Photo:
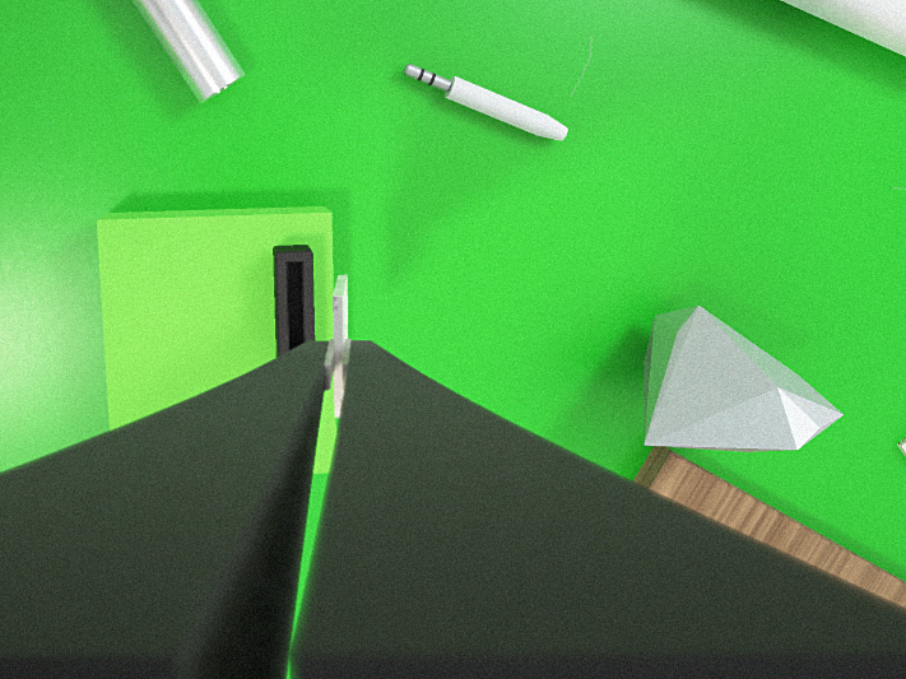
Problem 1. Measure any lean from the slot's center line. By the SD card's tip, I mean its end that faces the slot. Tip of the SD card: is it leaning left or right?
Right.

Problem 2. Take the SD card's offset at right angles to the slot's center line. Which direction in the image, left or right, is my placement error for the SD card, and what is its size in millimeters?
Right, 10 mm

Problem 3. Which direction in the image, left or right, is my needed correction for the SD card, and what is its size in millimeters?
Left, 10 mm

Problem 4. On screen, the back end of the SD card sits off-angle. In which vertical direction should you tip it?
Down

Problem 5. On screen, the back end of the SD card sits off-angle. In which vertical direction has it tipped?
Up

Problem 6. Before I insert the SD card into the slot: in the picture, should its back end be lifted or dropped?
Dropped
